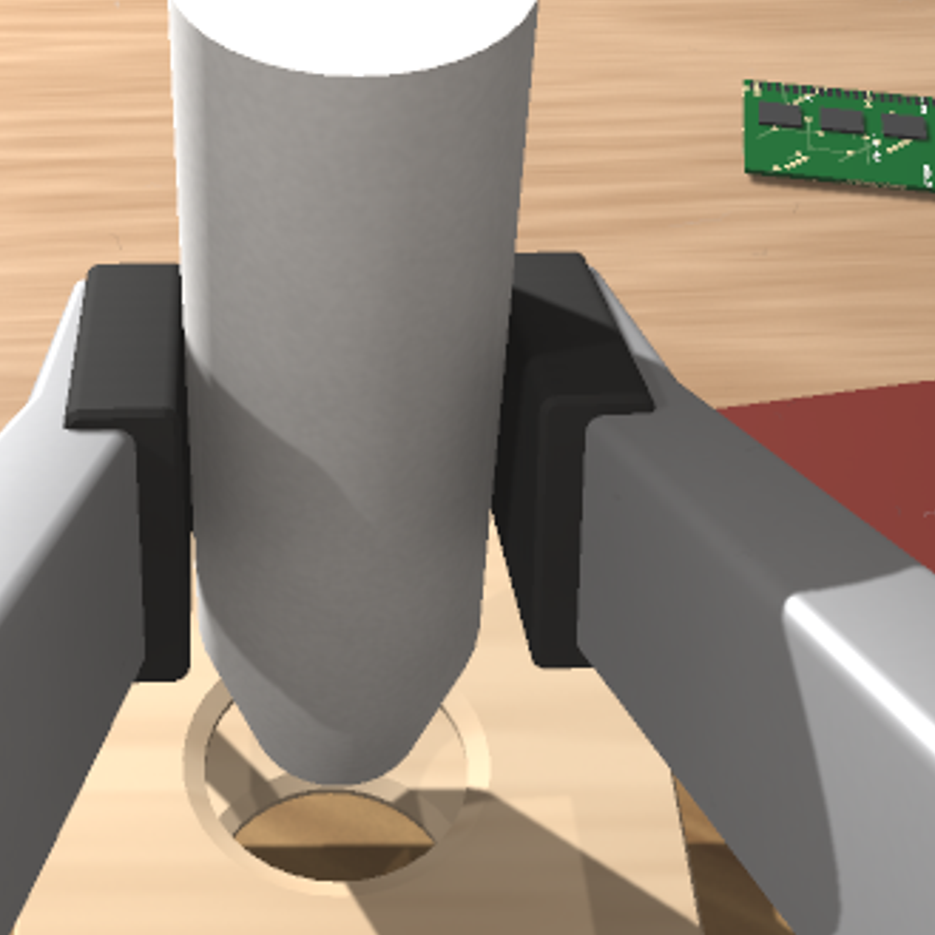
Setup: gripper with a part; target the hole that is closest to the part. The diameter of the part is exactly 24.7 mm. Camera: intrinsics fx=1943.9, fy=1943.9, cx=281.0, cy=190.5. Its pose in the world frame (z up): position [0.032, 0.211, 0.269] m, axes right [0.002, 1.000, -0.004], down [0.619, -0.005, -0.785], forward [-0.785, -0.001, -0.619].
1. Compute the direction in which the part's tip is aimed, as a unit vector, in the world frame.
[-0.01, 0.00, -1.00]
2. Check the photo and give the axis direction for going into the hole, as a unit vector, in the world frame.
[0.00, 0.00, -1.00]
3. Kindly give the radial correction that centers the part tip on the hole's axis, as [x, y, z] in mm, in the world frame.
[0.0, 0.1, 0.0]
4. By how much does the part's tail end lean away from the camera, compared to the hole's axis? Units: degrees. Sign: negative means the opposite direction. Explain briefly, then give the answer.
Tip at [336, 712]
50 mm back along its center line: [345, 312]
If it were straight, that would be at [345, 306]
The difference has a component of 5.1 px toward the camera
At about 8.74 px/mm, that's 5.1 / 8.74 = 0.6 mm
Its tail end leans asin(0.6 / 50) = 1° that way, so its tip points away from the camera
Final answer: -1
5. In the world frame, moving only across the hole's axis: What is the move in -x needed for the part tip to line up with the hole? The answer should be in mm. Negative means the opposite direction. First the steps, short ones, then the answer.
Move right ≈ 0.1 mm, along [0.04, 1.00, 0.00]
Move away from the camera ≈ 0.0 mm, along [-1.00, 0.04, 0.00]
x: 0.1 × 0.04 + 0.0 × -1.0 = 0.0 mm
Final answer: 0.0
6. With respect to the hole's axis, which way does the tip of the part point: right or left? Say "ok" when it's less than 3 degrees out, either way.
ok
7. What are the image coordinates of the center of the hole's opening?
[336, 757]
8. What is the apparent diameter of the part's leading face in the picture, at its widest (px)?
170 px
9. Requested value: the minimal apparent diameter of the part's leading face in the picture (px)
142 px
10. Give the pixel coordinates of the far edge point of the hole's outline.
[338, 651]
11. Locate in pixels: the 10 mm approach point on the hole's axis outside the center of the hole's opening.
[337, 691]
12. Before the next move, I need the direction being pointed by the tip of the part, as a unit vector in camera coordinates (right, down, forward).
[0.00, 0.78, 0.63]
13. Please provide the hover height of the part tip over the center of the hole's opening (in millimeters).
6.9 mm
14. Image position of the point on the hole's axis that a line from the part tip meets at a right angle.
[337, 712]
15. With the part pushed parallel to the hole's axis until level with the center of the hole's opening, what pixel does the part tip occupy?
[335, 757]
